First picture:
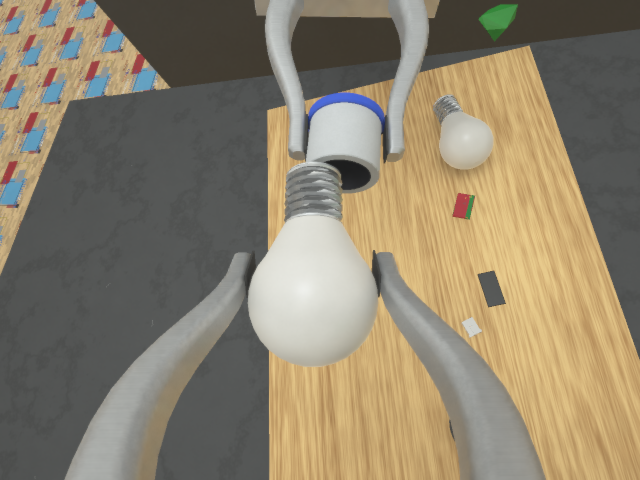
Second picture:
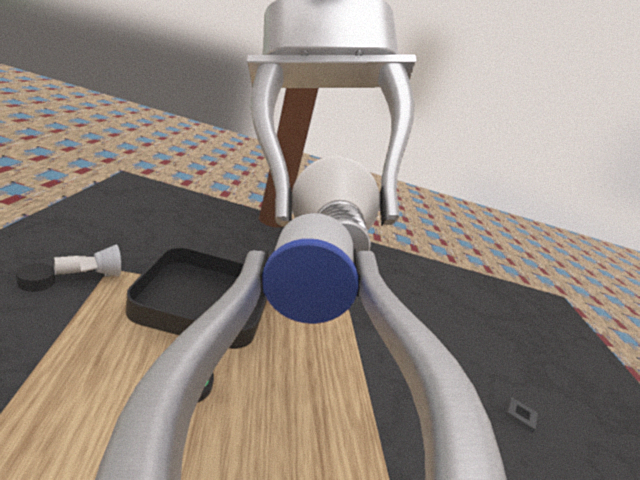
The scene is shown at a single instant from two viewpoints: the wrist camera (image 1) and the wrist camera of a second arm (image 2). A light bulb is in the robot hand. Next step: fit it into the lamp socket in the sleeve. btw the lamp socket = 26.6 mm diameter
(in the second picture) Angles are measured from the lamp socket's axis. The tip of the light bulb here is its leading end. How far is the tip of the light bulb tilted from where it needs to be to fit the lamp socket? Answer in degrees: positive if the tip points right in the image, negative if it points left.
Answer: +5.3°

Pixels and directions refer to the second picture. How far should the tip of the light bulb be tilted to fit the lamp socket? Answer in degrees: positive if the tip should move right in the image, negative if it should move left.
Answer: -5.3°

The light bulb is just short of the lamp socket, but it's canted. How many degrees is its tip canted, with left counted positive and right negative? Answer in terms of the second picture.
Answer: -5.3°

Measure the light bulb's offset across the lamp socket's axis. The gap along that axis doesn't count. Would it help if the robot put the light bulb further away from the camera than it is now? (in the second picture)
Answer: Yes

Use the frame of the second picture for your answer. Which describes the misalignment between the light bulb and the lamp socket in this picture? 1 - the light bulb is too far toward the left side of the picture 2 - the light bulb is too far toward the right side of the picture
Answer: 2
